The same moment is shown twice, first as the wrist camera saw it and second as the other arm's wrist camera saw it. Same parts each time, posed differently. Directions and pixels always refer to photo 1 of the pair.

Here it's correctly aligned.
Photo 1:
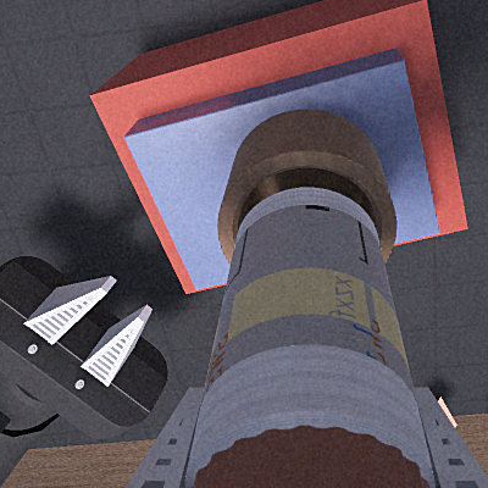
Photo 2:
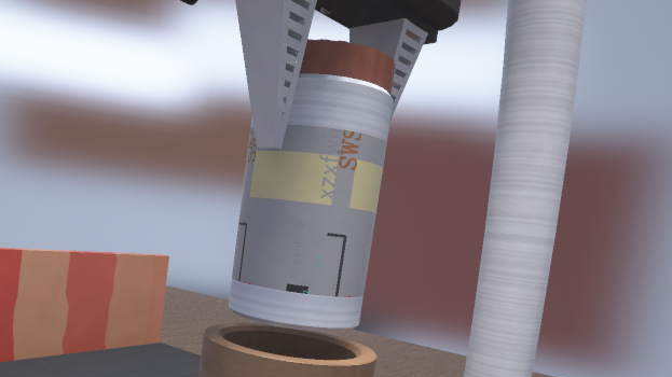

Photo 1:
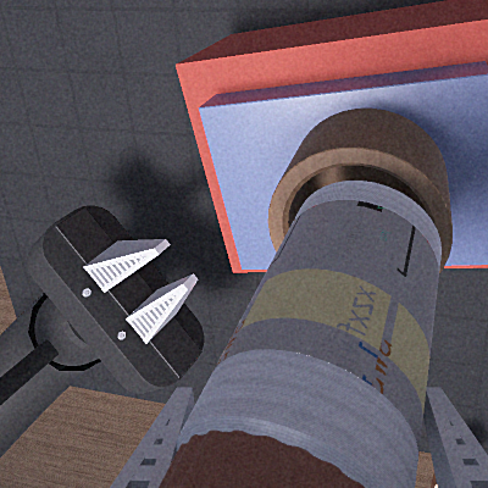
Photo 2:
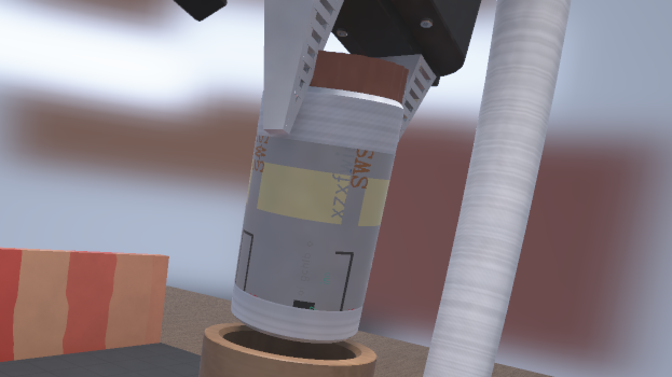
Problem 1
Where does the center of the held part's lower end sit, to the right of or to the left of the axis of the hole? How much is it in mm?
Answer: 4.2 mm right
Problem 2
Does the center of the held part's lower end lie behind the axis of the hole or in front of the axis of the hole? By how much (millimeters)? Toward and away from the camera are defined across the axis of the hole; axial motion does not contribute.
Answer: 3.1 mm in front
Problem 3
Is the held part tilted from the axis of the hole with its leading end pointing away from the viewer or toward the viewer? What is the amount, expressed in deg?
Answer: 7 degrees toward
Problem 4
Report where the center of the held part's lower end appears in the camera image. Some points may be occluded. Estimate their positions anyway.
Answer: (366, 239)
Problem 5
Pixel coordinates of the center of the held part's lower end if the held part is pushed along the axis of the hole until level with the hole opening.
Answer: (368, 228)
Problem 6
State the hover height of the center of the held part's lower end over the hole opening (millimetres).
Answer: 7.9

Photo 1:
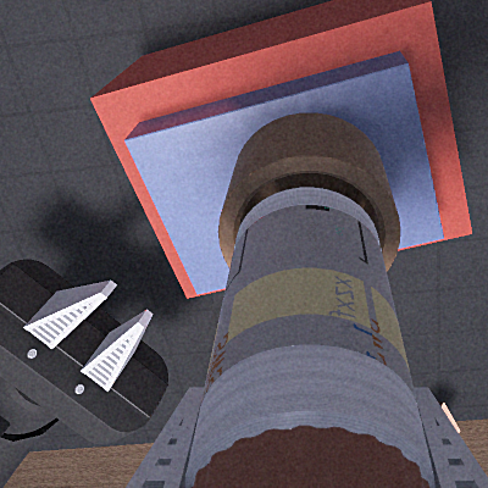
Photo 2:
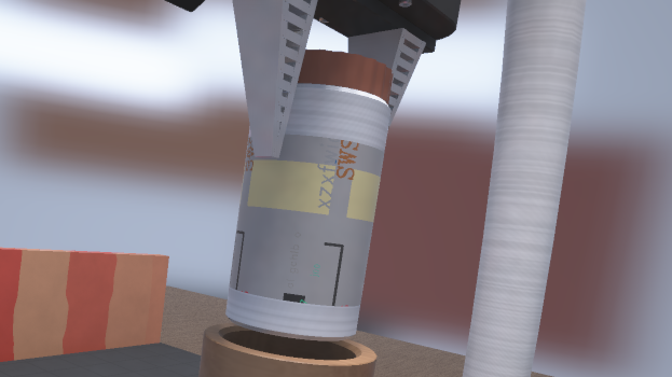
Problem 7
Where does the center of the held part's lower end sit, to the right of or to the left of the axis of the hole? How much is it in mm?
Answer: 0.8 mm left
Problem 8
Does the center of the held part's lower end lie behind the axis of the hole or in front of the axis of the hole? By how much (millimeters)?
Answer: 0.3 mm in front
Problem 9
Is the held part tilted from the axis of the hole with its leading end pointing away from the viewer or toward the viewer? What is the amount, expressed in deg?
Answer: 0 degrees
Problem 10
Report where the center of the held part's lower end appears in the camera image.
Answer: (307, 246)
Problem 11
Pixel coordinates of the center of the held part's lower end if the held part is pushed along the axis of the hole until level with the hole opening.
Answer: (307, 237)
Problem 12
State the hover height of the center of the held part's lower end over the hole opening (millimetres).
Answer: 6.3

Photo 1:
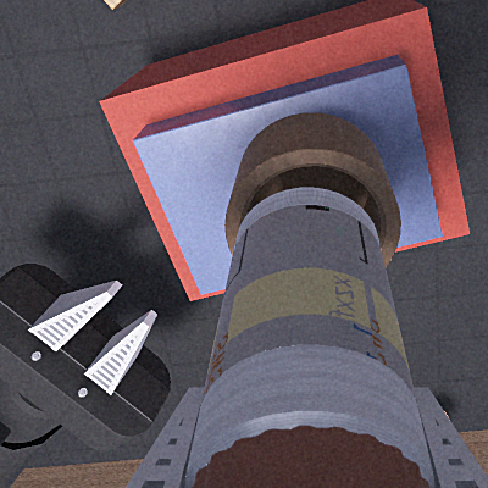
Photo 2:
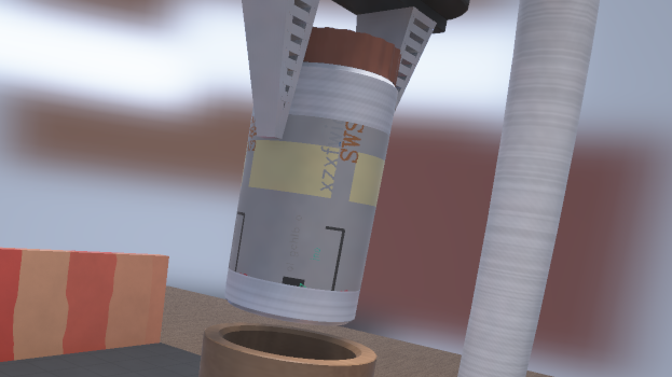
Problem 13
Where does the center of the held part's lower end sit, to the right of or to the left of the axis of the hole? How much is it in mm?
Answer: 2.5 mm left
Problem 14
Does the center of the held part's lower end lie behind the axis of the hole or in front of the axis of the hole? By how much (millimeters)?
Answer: 1.0 mm in front
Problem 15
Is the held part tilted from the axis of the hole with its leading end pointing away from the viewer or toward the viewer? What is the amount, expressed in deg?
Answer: 3 degrees toward
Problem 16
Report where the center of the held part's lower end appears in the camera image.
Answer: (307, 246)
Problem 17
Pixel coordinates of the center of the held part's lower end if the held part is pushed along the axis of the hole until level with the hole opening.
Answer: (307, 228)
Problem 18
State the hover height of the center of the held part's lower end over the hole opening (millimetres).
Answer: 13.5

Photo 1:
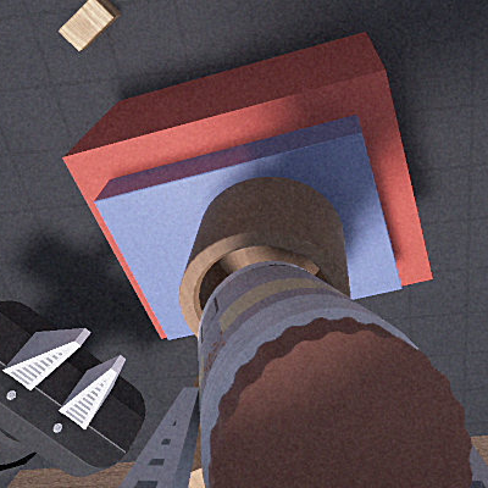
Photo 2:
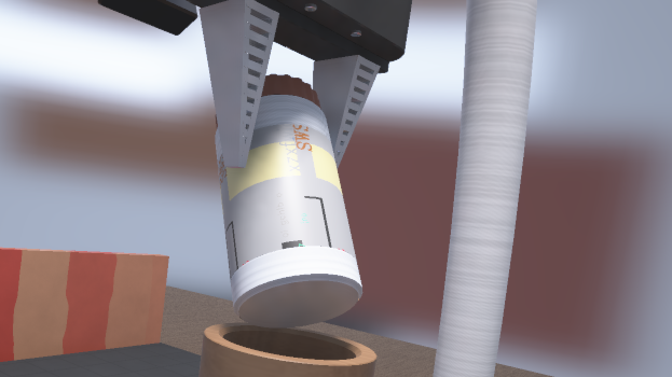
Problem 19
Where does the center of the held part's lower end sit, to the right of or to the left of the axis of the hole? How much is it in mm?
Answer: 2.6 mm right
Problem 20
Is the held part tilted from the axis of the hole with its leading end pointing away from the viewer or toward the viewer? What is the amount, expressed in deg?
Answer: 32 degrees away
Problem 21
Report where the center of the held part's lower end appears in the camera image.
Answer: (268, 330)
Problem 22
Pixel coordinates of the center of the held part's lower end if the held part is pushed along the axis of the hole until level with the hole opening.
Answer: (271, 304)
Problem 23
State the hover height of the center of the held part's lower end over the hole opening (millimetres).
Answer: 15.0

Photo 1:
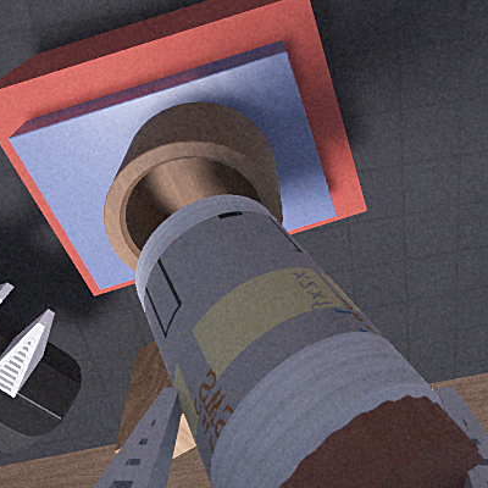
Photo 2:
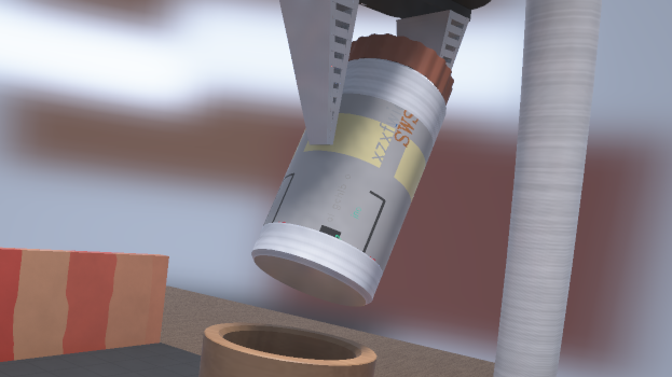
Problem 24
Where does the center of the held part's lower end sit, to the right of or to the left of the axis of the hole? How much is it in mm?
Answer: 7.3 mm right
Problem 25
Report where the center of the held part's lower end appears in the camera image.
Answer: (210, 258)
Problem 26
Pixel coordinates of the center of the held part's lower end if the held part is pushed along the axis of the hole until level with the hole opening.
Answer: (213, 220)
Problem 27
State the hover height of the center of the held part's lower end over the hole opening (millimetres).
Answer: 25.8
